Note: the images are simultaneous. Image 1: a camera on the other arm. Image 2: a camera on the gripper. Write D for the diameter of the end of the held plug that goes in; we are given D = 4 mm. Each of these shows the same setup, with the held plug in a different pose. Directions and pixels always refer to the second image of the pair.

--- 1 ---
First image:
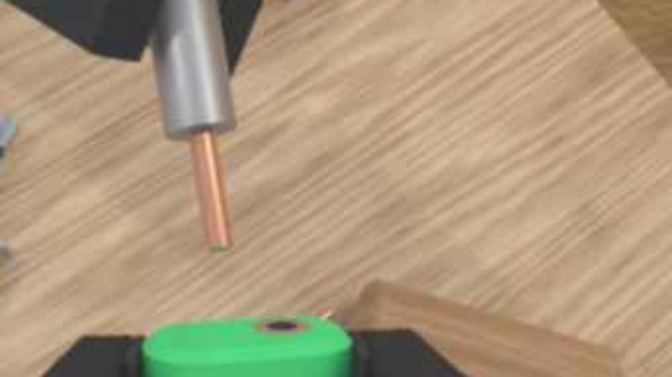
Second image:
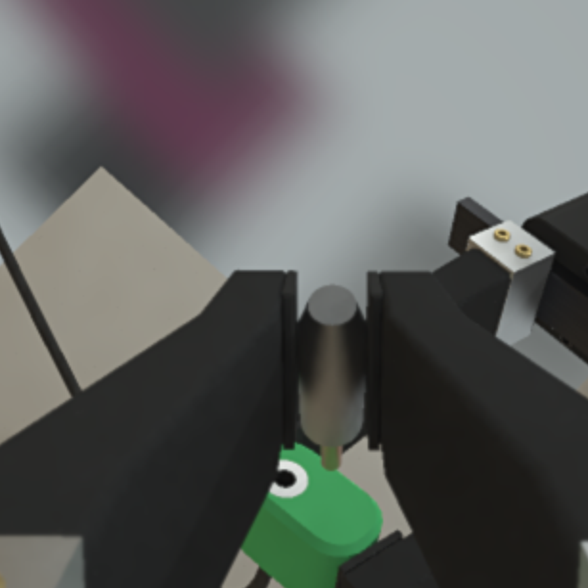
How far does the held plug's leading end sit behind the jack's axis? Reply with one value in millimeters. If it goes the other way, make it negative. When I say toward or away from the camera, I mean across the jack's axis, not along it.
-4.5
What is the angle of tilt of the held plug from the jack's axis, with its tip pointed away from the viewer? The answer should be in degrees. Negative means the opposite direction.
18

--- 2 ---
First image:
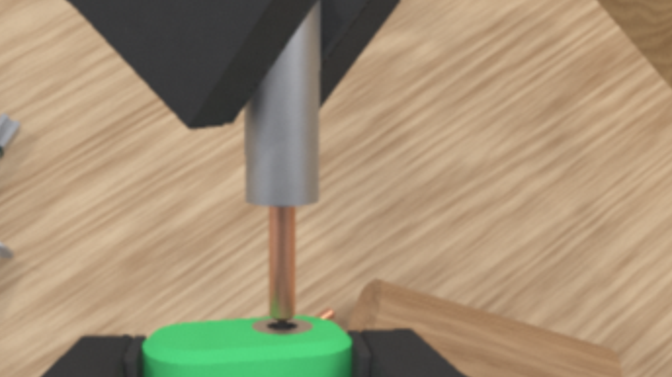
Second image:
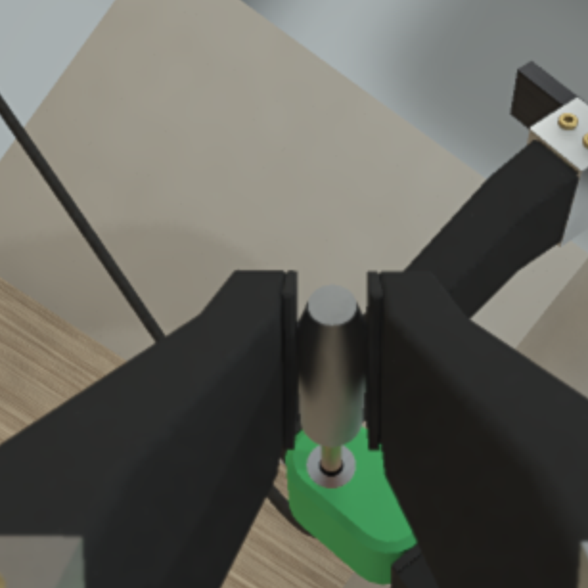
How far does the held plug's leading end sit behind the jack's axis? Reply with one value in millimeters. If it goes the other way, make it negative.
0.0
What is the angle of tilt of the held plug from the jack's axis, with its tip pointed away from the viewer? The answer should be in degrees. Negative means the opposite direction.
0

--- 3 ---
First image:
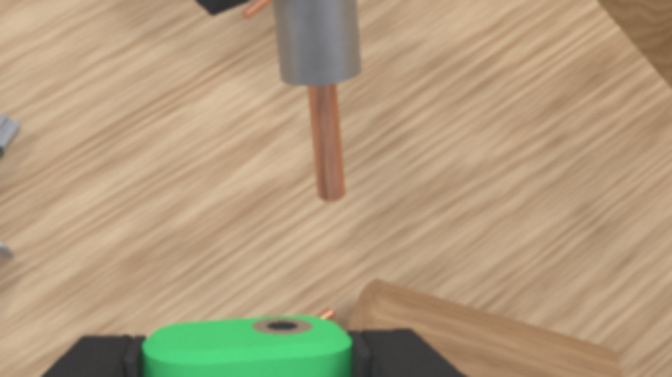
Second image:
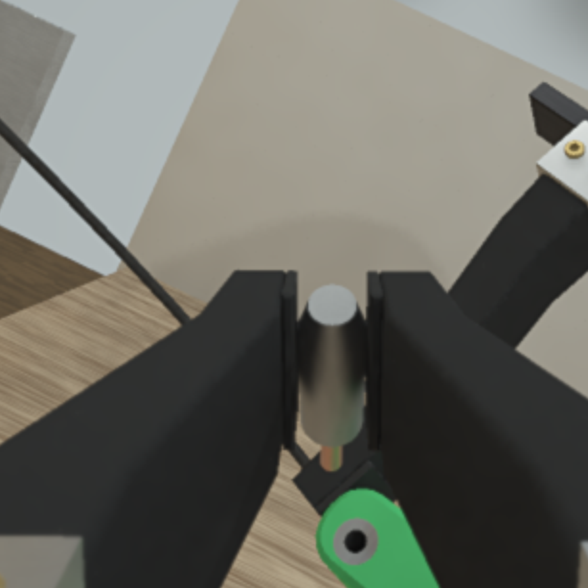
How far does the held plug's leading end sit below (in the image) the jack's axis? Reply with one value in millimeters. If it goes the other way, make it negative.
-8.7
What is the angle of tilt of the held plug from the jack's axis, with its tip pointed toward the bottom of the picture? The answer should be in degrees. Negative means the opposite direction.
3

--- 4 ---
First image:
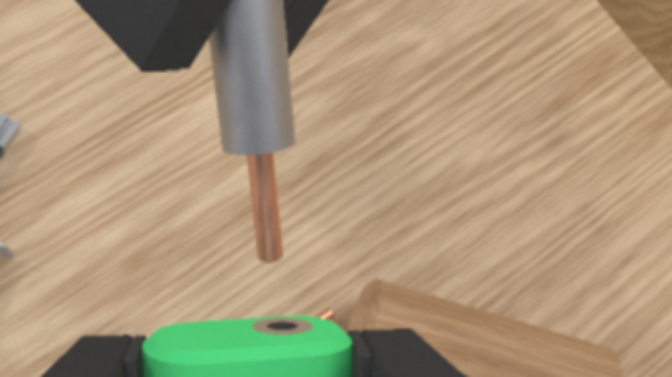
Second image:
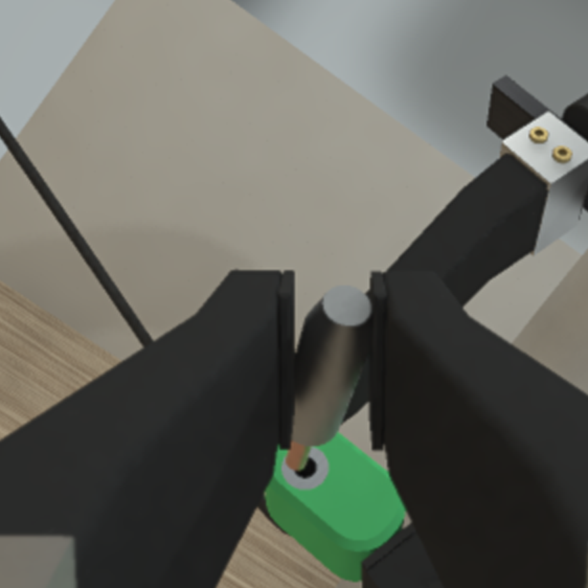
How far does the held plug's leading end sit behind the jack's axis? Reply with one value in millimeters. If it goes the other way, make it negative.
-3.1

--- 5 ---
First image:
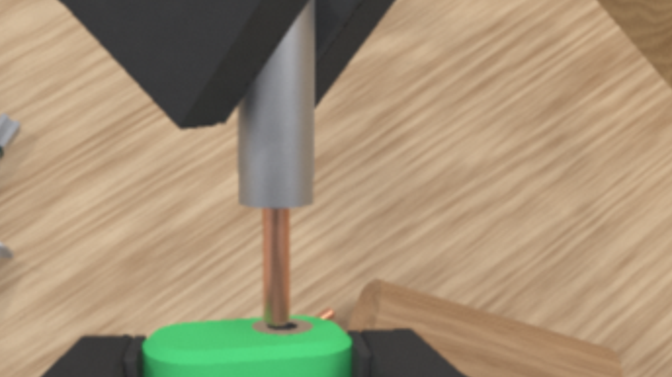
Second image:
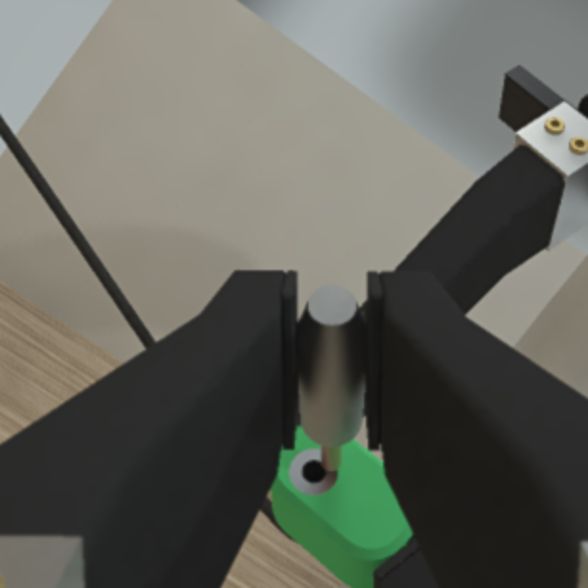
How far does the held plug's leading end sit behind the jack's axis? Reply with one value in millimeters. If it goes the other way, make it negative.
1.2
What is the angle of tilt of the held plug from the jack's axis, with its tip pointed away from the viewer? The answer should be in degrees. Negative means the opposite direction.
0
